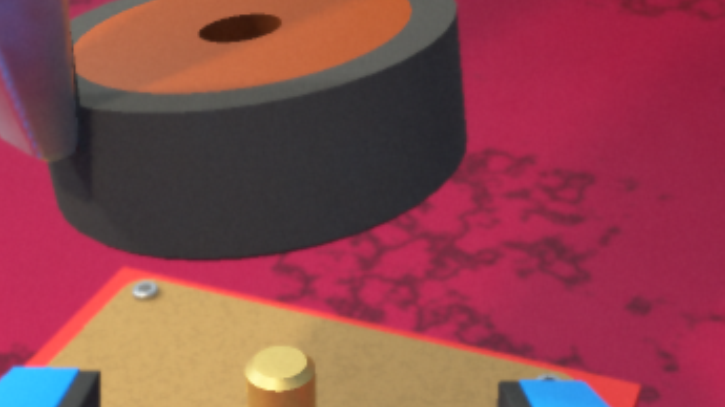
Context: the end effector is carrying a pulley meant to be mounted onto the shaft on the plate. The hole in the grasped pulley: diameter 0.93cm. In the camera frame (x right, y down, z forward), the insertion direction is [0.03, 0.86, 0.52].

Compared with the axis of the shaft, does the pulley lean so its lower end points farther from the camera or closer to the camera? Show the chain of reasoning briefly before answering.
If it were straight, the pulley would be seen about 62° from end-on
It's seen about 66° from end-on
Its back end leans 66 - 62 = 4° farther from the camera, so its lower end points closer to the camera
Answer: closer
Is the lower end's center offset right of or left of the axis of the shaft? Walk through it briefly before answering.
Lower end at [261, 164], shaft at [280, 361]
Gap along the axis ≈ 27.6 mm
Pushed straight on, it lands at [271, 356]
Its miss has a component of 8.2 px left
Scale that way ≈ 7.98 px/mm
Offset = 8.2 / 7.98 = 1.0 mm
Answer: left
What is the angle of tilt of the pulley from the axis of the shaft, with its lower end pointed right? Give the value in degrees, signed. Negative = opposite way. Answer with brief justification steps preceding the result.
Lower end at [261, 164]
10 mm back along its center line: [248, 82]
If it were straight, that would be at [258, 84]
The difference has a component of 9.1 px left
At about 9.03 px/mm, that's 9.1 / 9.03 = 1.0 mm
Its back end leans asin(1.0 / 10) = 6° that way, so its lower end points right
Answer: 6
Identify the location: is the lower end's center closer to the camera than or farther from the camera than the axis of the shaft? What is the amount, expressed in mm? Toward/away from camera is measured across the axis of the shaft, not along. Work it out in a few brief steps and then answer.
Lower end at [261, 164], shaft at [280, 361]
Gap along the axis ≈ 27.6 mm
Pushed straight on, it lands at [271, 356]
Its miss has a component of 5.4 px farther from the camera
Scale that way ≈ 4.83 px/mm
Offset = 5.4 / 4.83 = 1.1 mm
Answer: 1.1 mm farther
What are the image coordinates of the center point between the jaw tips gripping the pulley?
[244, 70]
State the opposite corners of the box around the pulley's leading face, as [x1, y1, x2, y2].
[58, 87, 466, 264]
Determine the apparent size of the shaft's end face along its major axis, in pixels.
53
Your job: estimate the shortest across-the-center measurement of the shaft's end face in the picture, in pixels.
32
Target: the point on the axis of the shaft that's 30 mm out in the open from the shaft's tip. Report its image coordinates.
[270, 149]
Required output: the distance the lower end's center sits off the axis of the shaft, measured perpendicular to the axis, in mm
1.5
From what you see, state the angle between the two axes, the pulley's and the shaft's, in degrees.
7
